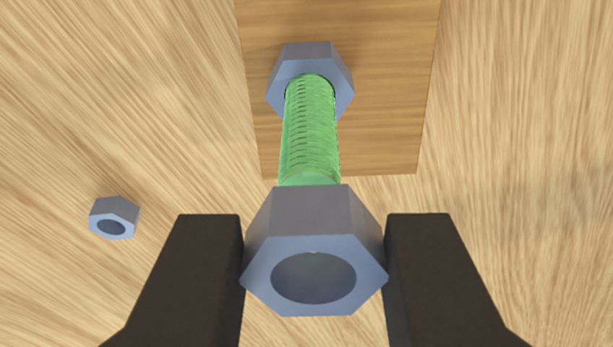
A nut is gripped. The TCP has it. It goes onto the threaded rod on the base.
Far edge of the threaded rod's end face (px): (309, 217)
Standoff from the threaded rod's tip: 7.9 mm
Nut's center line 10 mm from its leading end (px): (313, 278)
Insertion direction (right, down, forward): [0.01, -0.64, 0.77]
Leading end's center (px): (313, 227)
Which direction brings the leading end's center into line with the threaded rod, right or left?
Left
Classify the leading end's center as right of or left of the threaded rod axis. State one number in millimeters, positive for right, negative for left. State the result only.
0.7
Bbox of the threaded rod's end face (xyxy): [277, 170, 341, 217]
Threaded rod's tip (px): (309, 195)
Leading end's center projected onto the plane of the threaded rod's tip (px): (313, 194)
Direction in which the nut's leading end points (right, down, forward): [0.01, -0.64, 0.77]
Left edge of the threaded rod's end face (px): (277, 195)
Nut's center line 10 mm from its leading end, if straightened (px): (313, 278)
